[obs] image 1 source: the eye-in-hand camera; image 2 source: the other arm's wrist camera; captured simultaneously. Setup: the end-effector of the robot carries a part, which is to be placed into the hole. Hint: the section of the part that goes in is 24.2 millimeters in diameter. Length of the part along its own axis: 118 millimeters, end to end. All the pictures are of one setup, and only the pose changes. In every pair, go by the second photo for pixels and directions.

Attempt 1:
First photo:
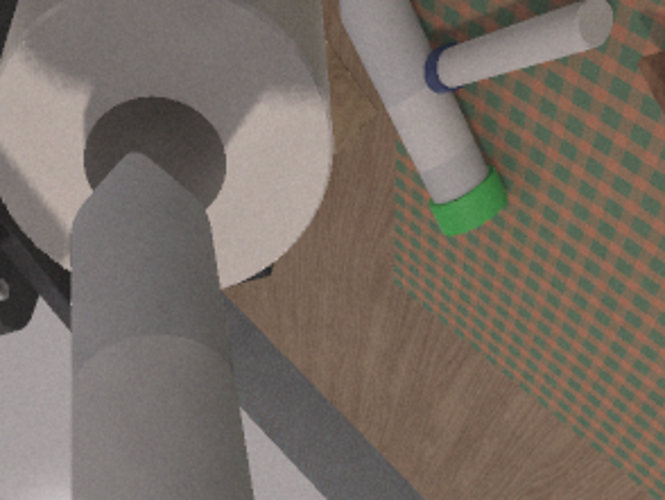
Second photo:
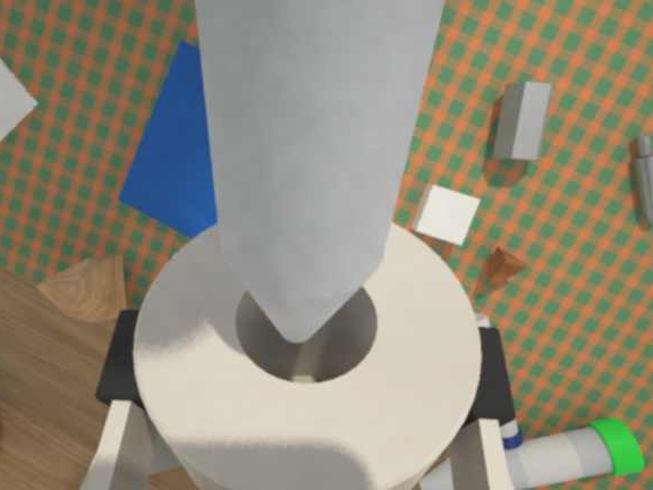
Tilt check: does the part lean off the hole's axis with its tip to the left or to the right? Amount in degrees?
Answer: Left, 2 degrees

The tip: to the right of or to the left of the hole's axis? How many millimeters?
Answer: Left, 1.8 mm
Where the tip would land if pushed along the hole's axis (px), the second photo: (296, 330)
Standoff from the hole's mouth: 0.5 mm

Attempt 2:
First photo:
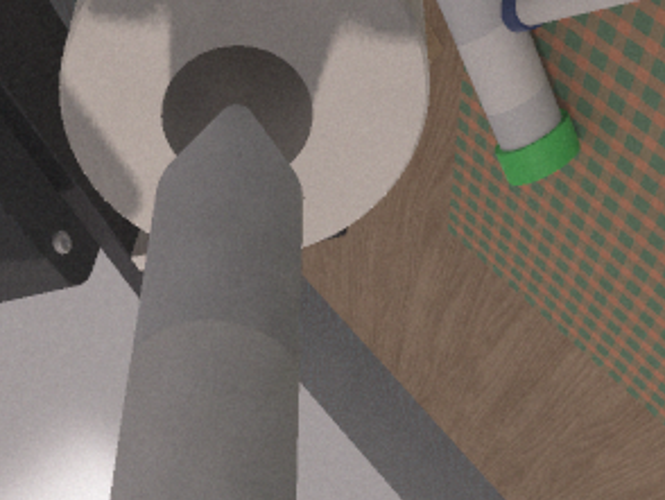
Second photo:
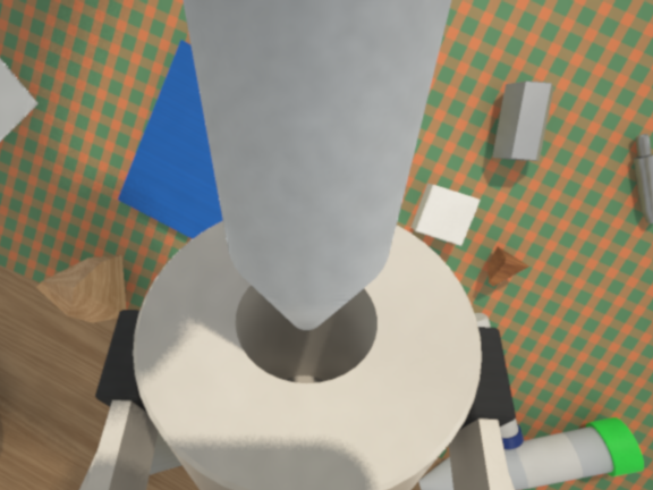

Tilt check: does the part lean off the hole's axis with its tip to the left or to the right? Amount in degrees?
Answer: 0 degrees

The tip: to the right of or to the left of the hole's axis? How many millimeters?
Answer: 0.0 mm
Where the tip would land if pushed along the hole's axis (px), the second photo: (306, 316)
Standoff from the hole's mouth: 0.1 mm
